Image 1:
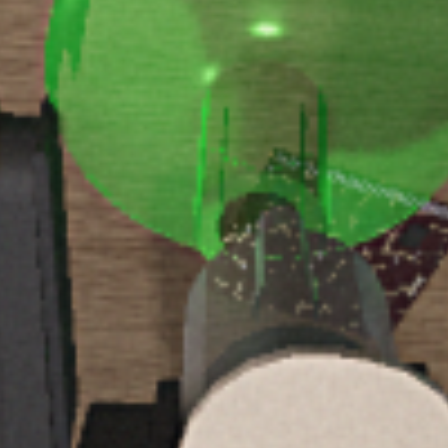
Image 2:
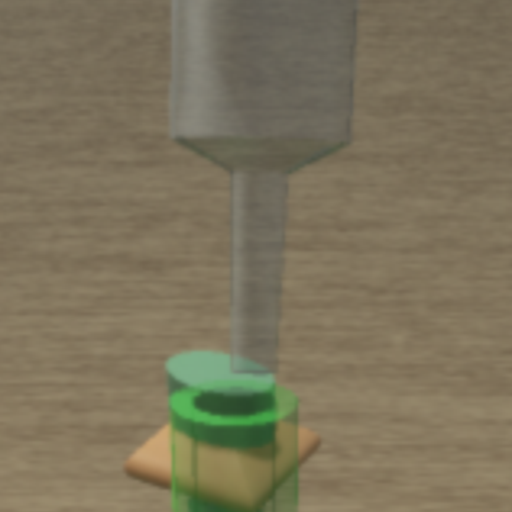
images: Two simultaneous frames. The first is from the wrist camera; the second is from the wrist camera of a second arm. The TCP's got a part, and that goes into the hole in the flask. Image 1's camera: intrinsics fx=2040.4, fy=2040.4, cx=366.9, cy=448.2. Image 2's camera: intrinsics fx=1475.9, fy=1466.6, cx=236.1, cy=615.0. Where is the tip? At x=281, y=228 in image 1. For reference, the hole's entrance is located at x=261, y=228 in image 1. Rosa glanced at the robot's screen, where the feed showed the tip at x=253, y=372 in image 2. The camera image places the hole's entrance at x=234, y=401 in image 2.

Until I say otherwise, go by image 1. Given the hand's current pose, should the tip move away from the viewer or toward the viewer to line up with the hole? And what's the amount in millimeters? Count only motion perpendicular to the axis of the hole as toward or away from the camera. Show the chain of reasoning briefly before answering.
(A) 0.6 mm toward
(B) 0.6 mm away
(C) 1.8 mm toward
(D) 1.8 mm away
Image 1: tip at x=281, y=228, hole at x=261, y=228
Image 2: tip at x=253, y=372, hole at x=234, y=401
Let g be the gap along the axis, d the offset away from image 1's camera, and s the offset to the right in image 1
s ≈ 2.0 mm
In image 1 it looks 0.0 mm out along the axis: 0.58 g + 0.82 d - 0.01 s = 0.0
In image 2 it looks 3.0 mm out along the axis: 0.94 g - 0.35 d - 0.01 s = 3.0
Solving: g = 2.6 mm, d = -1.8 mm
So: D
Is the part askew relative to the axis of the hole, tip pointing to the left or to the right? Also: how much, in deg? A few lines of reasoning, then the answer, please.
Tip at x=281, y=228
30 mm back along its center line: x=289, y=357
If it were straight, that would be at x=277, y=428
The difference has a component of 10.3 px to the right
At about 11.58 px/mm, that's 10.3 / 11.58 = 0.9 mm
Its back end leans asin(0.9 / 30) = 2° that way, so its tip points to the left
So: 2° left
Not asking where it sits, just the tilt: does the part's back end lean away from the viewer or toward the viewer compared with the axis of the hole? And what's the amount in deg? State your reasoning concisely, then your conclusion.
If it were straight, the part would be seen about 35° from end-on
It's seen about 21° from end-on
Its back end leans 35 - 21 = 14° toward the viewer, so its tip points away from the viewer
So: 14° toward
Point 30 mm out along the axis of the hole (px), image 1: x=254, y=424
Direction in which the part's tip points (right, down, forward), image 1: [-0.06, -0.46, 0.89]
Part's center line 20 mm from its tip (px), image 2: x=259, y=172
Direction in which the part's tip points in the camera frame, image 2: [-0.03, 0.97, 0.26]
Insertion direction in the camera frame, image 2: [0.01, 0.87, 0.49]
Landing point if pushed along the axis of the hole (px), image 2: x=253, y=395
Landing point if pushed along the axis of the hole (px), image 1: x=281, y=213
